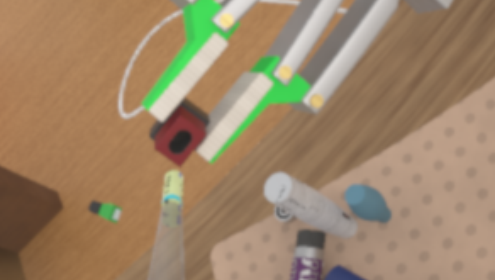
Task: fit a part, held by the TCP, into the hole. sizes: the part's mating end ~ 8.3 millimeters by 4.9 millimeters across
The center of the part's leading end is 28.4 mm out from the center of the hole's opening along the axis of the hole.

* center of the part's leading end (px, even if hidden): (173,183)
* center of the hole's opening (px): (180,142)
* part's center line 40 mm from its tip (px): (167,267)
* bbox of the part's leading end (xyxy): [165, 170, 182, 195]
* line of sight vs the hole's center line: 16.6°
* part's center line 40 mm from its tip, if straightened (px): (174,252)
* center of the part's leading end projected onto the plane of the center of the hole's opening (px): (173,151)
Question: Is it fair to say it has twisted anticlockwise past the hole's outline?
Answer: Yes
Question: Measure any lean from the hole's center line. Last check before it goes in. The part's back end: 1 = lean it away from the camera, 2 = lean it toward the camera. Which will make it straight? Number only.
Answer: 2
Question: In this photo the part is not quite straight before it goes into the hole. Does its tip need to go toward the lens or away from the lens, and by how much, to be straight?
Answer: Away from the lens, 5.4°
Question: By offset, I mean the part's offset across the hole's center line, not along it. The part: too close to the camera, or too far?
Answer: Too far
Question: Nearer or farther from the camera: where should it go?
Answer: nearer
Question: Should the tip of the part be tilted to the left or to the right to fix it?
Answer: The tip should be tilted to the left.
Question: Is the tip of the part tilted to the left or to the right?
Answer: The tip is tilted to the right.
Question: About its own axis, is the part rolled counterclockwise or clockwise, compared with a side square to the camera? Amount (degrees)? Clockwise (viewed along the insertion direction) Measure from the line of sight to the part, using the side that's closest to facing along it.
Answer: counterclockwise, 3.4°
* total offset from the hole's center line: 4 mm
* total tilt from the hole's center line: 5.9°
